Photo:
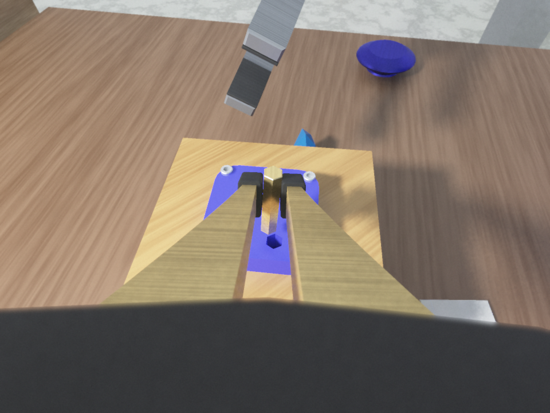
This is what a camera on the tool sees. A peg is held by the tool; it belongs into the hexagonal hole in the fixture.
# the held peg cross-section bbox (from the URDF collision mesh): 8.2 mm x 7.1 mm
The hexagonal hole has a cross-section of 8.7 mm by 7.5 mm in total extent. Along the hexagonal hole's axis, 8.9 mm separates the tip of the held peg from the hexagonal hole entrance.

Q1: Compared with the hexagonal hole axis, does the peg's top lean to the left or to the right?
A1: right
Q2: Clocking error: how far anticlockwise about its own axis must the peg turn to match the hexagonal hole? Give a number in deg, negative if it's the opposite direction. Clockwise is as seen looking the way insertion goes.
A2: -5
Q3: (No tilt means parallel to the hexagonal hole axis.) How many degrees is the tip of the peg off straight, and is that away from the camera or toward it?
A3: 4°, toward the camera
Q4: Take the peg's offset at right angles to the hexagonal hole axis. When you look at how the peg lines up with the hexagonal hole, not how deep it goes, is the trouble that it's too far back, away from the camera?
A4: Yes
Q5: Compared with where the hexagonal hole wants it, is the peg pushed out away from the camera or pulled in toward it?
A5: Pushed out
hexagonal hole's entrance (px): [274, 241]
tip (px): [268, 227]
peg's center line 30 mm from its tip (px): [272, 182]
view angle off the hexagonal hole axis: 30°
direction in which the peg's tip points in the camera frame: [-0.06, 0.66, 0.75]
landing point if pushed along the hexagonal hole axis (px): [268, 237]
